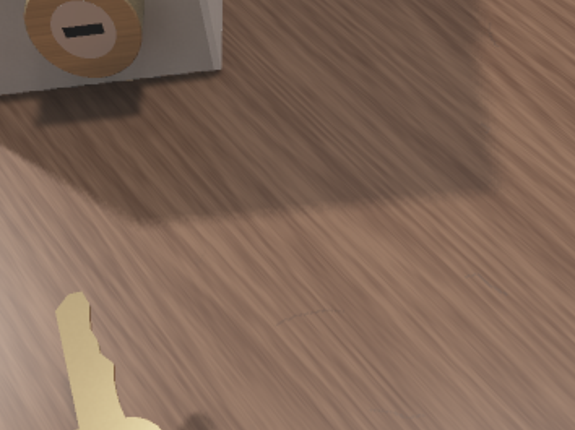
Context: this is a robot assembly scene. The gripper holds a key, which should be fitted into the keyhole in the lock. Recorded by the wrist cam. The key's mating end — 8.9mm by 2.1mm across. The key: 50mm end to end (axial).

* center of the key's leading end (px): (76, 295)
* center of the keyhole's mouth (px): (83, 30)
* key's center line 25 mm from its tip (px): (101, 410)
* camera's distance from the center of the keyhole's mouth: 20.1 cm
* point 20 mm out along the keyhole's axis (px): (75, 94)
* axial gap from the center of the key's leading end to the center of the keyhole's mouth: 71 mm
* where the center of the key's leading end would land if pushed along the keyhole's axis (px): (104, 39)
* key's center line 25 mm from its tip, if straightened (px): (63, 410)
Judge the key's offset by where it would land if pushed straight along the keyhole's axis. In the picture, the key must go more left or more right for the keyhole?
More left
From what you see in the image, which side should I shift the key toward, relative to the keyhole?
The left
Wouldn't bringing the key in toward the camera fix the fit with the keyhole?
Yes
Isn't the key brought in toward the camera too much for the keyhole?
No
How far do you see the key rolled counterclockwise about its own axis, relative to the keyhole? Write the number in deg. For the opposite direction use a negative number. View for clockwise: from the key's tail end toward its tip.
-8
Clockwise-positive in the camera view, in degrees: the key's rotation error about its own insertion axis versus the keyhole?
8°
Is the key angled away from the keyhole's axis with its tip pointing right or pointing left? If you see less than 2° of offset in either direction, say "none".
left
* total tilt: 16°
